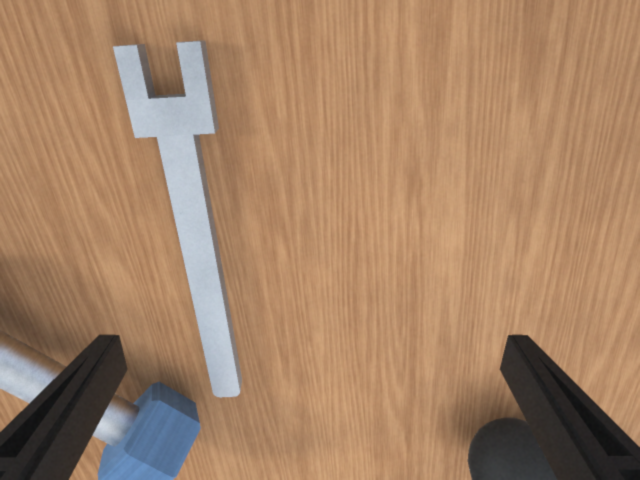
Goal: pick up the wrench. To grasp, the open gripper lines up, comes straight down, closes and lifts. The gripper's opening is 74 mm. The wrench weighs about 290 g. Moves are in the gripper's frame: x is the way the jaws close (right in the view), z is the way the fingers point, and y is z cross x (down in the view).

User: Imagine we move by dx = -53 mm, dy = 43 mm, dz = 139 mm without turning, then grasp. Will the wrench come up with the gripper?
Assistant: Yes

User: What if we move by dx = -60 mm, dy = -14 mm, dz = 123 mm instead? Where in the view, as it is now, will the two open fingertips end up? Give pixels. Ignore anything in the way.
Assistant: (85, 131) and (260, 132)

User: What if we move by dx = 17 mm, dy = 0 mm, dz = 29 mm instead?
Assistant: (235, 274) and (525, 274)

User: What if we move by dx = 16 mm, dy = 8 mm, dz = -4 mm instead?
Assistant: (207, 399) and (585, 398)

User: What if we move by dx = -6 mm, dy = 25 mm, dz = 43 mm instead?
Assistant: (174, 321) and (414, 321)

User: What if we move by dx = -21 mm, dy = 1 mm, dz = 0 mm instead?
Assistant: (18, 354) and (398, 354)

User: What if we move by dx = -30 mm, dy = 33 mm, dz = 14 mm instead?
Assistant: (52, 415) and (343, 415)
